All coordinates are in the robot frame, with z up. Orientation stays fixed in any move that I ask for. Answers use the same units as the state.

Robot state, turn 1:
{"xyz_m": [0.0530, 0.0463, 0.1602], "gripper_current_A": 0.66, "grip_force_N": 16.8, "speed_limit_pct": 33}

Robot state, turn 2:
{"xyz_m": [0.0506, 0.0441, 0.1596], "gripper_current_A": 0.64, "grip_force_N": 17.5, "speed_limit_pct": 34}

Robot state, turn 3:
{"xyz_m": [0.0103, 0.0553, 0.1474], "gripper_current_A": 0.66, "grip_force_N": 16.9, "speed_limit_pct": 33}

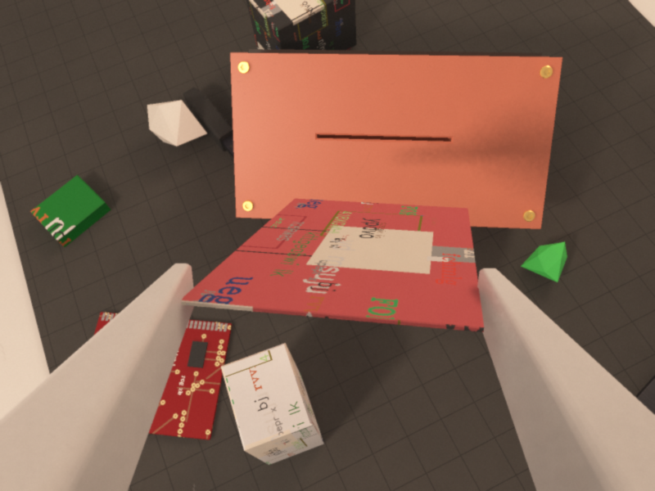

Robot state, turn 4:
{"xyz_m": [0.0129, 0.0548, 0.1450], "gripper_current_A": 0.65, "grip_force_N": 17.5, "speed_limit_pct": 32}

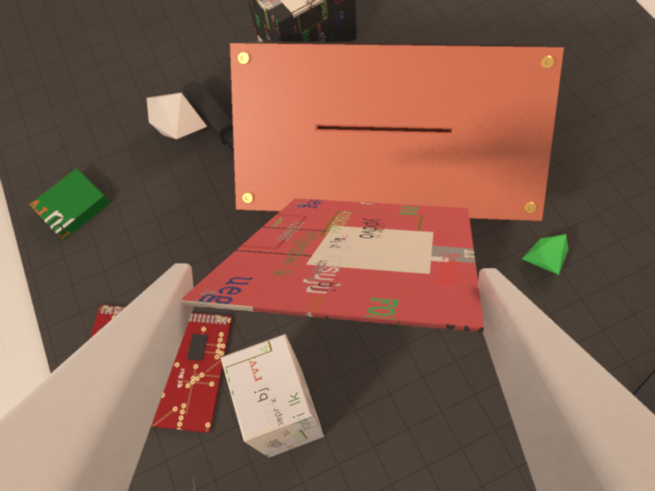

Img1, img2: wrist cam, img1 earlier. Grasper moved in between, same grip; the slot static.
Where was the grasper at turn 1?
[0.0530, 0.0463, 0.1602]
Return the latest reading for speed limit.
32%
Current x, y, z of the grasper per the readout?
[0.0129, 0.0548, 0.1450]
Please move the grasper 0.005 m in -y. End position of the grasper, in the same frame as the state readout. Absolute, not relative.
[0.0129, 0.0498, 0.1450]
